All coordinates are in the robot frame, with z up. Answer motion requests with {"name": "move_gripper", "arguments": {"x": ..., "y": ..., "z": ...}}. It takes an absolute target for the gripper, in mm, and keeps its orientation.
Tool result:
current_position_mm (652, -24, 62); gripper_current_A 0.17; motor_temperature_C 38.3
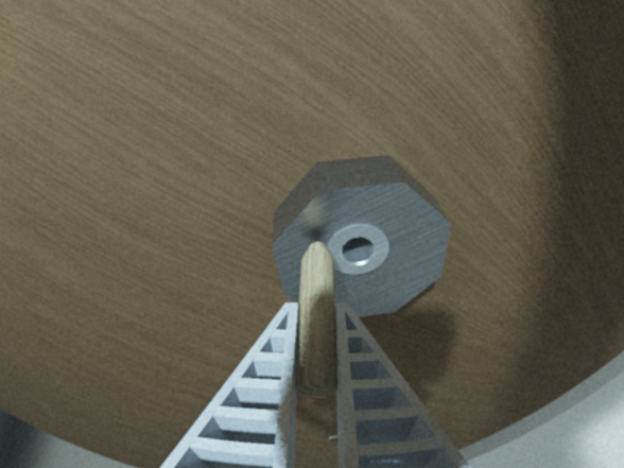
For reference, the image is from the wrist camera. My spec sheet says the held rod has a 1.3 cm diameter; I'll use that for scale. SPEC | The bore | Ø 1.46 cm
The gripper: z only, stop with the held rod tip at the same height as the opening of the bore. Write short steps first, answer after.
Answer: Now at (652, -24, 62)
Move by (0, 0, -4)
x: 652 + 0 = 652
y: -24 + 0 = -24
z: 62 - 4 = 58
Answer: {"name": "move_gripper", "arguments": {"x": 652, "y": -24, "z": 58}}
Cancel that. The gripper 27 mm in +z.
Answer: {"name": "move_gripper", "arguments": {"x": 652, "y": -24, "z": 89}}
